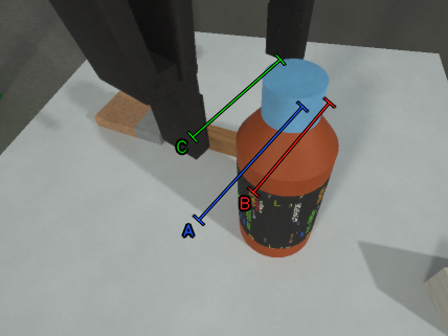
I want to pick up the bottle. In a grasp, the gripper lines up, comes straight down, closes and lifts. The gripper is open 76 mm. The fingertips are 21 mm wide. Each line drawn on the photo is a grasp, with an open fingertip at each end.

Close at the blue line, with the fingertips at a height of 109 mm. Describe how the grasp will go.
A finger hits the bottle on the way in.
